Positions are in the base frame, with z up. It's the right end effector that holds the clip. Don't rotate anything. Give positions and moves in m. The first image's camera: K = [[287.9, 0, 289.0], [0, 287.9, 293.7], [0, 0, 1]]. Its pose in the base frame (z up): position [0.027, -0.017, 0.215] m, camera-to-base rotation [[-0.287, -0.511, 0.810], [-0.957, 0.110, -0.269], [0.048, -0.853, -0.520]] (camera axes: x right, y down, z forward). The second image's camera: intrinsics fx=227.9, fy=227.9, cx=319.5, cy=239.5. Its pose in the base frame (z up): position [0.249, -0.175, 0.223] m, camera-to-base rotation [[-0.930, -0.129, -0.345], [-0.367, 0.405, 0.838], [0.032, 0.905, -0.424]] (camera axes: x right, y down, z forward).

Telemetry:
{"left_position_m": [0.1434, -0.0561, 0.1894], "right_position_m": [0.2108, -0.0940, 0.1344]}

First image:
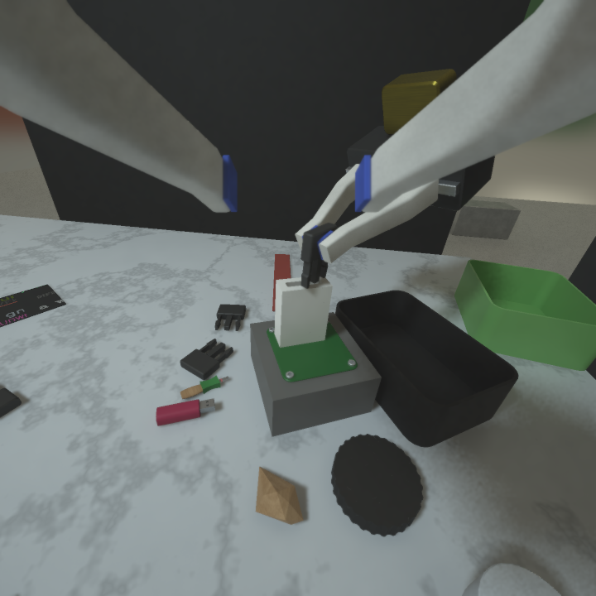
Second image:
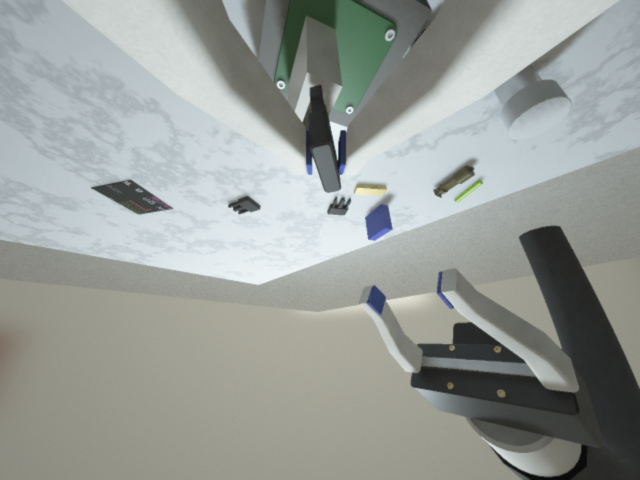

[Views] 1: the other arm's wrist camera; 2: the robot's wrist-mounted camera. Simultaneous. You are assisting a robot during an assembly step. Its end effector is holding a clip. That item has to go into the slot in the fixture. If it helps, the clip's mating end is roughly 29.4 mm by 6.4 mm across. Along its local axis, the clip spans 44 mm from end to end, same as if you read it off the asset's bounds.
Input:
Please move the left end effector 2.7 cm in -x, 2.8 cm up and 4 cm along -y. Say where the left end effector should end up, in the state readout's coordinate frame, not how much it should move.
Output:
[0.1164, -0.0961, 0.2174]
